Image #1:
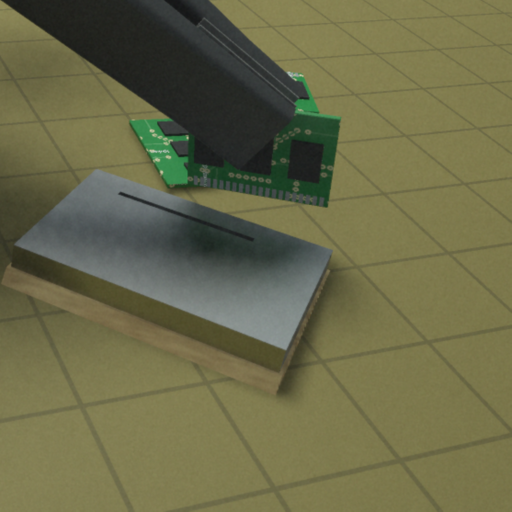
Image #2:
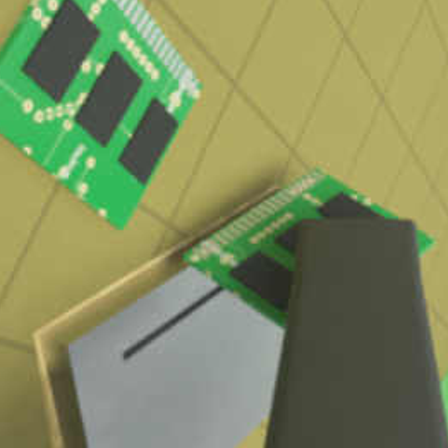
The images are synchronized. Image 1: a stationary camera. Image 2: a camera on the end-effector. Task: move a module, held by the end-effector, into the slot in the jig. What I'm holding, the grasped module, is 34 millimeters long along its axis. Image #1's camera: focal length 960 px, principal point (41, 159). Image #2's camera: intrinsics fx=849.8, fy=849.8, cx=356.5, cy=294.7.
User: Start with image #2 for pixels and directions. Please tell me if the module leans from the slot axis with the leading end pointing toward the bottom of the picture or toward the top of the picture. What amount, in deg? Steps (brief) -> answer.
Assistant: Leading end at (253, 210)
10 mm back along its center line: (289, 233)
If it were straight, that would be at (293, 220)
The difference has a component of 13.2 px toward the bottom of the picture
At about 4.76 px/mm, that's 13.2 / 4.76 = 2.8 mm
Its rear end leans asin(2.8 / 10) = 16° that way, so its leading end points toward the top of the picture
Final answer: 16° up
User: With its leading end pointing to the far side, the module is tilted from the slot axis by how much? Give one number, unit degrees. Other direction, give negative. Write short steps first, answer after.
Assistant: Leading end at (253, 210)
10 mm back along its center line: (289, 233)
If it were straight, that would be at (293, 220)
The difference has a component of 2.3 px to the far side
At about 2.44 px/mm, that's 2.3 / 2.44 = 0.9 mm
Its rear end leans asin(0.9 / 10) = 5° that way, so its leading end points to the near side
Final answer: -5
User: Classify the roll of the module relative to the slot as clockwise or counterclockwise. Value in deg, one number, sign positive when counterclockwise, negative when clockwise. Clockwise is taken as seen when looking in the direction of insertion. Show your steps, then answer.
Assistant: Across its leading end, its midline runs from (183, 256) to (314, 169)
Matched to the slot, that would run from (184, 246) to (312, 179)
So it's rolled about 7° counterclockwise
Final answer: 7
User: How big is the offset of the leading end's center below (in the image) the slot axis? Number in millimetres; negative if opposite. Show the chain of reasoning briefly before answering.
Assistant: Leading end at (253, 210), slot at (193, 307)
Gap along the axis ≈ 5.5 mm
Pushed straight in, it lands at (233, 204)
Its miss has a component of 109.6 px toward the top of the picture
Scale that way ≈ 4.64 px/mm
Offset = 109.6 / 4.64 = 23.6 mm
Final answer: -23.6
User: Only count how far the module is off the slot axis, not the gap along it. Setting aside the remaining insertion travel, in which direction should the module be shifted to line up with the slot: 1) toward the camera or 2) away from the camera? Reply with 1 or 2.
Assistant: 1
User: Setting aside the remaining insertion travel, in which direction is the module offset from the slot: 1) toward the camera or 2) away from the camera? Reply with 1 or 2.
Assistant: 2
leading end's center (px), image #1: (256, 194)
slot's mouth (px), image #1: (184, 215)
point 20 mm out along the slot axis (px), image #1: (197, 157)
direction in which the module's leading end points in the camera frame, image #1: [0.08, 0.76, 0.64]
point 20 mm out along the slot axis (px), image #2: (271, 332)
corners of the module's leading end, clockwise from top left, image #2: (183, 253), (314, 167), (314, 172), (183, 259)
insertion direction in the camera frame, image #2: [-0.87, -0.25, 0.42]
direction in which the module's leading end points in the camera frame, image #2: [-0.79, -0.52, 0.32]
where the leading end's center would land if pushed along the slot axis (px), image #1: (252, 209)
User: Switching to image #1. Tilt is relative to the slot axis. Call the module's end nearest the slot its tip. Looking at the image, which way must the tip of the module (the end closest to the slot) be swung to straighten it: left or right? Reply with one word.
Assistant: left
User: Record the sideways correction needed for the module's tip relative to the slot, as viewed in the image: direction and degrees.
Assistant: Left, 8°
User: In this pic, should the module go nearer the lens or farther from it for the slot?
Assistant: Nearer
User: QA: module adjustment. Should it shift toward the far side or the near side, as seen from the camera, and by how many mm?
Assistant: Near side, 14.0 mm
